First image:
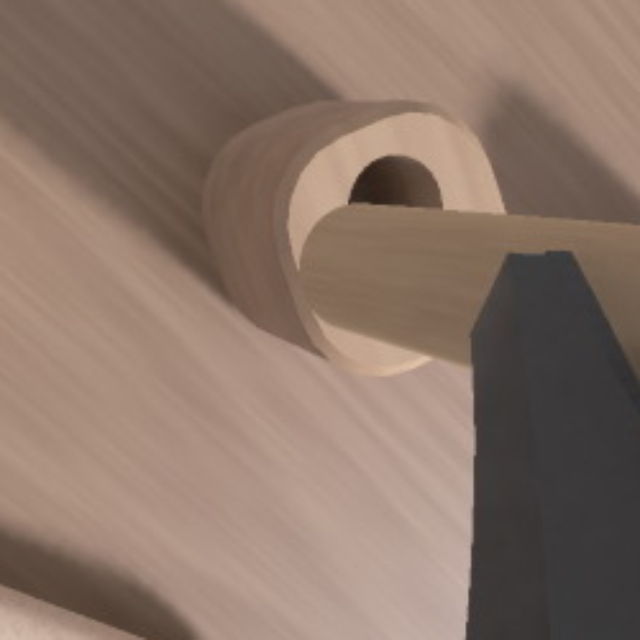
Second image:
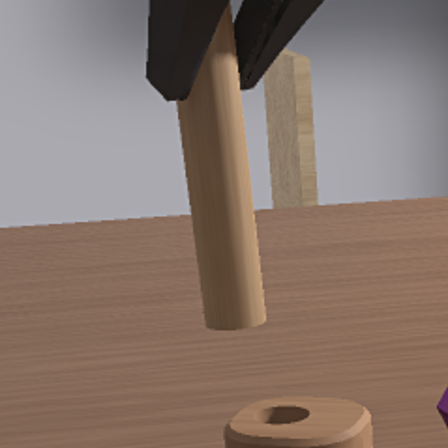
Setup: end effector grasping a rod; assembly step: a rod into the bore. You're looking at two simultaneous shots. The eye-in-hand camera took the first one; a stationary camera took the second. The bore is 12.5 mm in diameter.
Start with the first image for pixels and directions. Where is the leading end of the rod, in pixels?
x=358, y=267
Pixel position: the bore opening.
x=396, y=208
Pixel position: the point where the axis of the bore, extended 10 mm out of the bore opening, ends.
x=434, y=214
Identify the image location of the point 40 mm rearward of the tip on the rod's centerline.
x=579, y=310
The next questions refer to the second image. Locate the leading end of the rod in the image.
x=235, y=322
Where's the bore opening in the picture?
x=281, y=414
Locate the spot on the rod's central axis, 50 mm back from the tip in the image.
x=204, y=64
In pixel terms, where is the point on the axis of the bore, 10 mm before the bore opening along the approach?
x=278, y=371
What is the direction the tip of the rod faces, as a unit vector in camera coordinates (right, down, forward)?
[0.07, 0.93, 0.37]
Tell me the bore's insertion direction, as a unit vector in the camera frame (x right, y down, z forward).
[0.03, 0.92, 0.38]
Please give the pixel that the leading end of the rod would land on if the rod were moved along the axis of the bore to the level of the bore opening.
x=246, y=439
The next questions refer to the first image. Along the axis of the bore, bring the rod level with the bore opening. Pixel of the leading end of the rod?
x=269, y=243
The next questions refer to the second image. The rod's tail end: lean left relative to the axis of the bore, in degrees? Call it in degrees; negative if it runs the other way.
2
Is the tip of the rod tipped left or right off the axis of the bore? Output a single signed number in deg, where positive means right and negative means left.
2
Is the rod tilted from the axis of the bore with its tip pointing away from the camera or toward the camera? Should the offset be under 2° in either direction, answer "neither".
neither
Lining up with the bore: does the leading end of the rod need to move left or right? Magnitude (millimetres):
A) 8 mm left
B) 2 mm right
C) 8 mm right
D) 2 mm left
C
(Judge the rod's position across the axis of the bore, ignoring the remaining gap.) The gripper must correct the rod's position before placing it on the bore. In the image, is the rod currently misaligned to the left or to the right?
To the left
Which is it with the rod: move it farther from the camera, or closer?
Move it farther from the camera, 14 mm.
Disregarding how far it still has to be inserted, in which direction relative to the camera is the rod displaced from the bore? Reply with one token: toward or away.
toward
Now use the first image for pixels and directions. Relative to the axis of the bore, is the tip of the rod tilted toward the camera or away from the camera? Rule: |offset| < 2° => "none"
none
